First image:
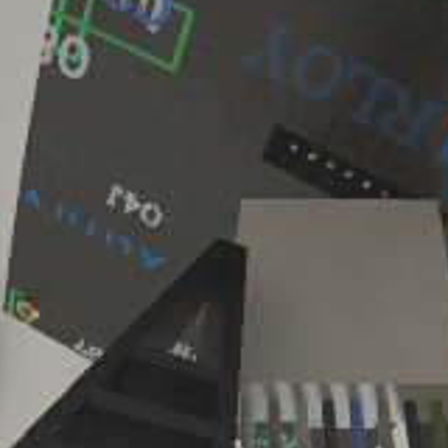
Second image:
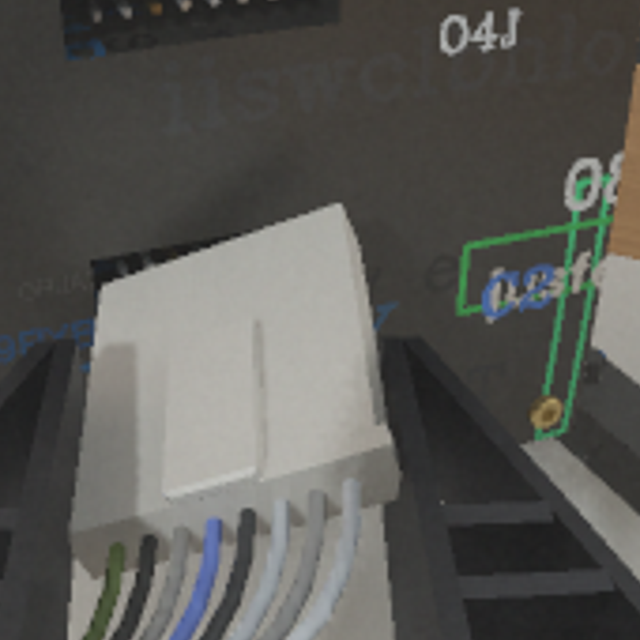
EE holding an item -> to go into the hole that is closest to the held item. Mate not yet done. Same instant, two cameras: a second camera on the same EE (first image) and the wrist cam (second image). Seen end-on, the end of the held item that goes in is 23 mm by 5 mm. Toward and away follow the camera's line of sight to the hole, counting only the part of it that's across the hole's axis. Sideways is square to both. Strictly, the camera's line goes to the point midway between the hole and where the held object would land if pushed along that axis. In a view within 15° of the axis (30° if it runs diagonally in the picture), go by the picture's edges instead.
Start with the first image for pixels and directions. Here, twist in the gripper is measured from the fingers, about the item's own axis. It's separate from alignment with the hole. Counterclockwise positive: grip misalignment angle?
+22°
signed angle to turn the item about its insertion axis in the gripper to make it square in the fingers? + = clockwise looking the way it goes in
+22°
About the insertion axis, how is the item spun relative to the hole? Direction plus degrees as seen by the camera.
CCW 21°
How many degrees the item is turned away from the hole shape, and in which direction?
21° counterclockwise
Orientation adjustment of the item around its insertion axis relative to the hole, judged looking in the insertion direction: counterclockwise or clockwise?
clockwise
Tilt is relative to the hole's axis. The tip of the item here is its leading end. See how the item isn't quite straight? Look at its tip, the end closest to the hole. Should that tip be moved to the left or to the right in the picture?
Right
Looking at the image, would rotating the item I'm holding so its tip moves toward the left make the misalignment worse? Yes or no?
Yes
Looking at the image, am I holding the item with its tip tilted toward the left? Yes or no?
Yes
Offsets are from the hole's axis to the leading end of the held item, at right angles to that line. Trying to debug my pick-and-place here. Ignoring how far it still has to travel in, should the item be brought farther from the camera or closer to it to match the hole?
Closer
